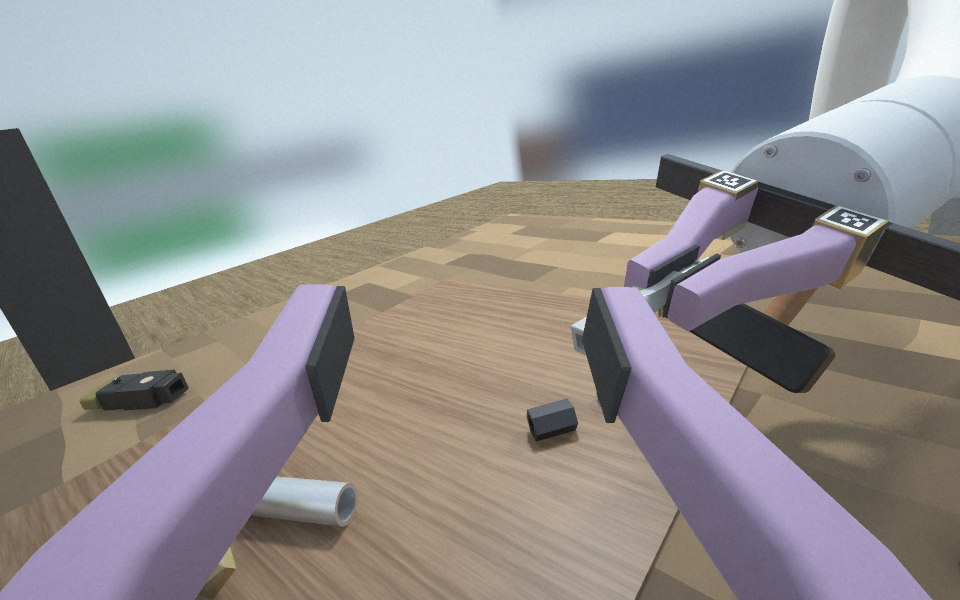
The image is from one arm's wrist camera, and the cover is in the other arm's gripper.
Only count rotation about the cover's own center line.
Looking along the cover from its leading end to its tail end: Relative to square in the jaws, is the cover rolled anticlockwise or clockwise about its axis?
anticlockwise
